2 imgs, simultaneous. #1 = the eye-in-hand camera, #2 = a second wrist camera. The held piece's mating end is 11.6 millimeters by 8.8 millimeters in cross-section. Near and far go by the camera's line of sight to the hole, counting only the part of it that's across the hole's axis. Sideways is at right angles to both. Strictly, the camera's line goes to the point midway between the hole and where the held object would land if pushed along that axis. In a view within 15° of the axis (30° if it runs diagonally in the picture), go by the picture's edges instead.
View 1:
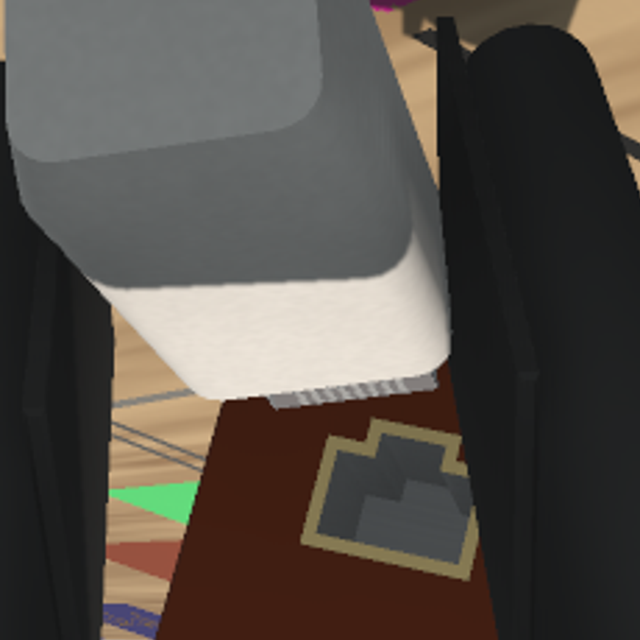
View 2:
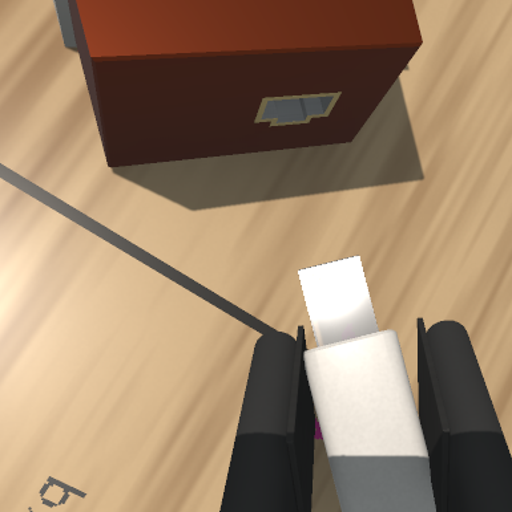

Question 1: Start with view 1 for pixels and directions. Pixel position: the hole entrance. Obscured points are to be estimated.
(397, 506)

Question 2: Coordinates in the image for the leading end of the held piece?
(353, 354)

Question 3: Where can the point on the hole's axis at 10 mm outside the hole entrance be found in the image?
(378, 474)

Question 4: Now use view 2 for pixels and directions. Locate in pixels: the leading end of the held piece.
(329, 265)

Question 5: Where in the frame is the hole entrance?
(297, 107)

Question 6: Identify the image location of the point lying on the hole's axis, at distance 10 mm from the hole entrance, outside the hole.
(310, 161)

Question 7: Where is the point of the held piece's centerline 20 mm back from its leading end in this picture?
(355, 368)

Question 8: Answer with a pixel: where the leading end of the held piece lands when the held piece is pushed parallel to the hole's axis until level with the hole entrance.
(291, 117)

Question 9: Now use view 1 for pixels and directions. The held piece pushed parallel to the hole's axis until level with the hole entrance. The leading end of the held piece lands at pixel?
(410, 463)

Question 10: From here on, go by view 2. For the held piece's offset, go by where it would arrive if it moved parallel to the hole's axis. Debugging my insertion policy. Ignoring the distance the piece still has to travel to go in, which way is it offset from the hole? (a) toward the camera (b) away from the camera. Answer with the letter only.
b

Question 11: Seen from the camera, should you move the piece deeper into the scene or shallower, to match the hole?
Shallower

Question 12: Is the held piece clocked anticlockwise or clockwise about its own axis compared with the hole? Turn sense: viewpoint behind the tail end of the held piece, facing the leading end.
Anticlockwise

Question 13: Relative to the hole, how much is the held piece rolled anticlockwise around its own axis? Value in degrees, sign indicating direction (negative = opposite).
18.7

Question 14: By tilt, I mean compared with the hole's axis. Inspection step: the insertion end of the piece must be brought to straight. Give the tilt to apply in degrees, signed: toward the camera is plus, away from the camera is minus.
2.2°
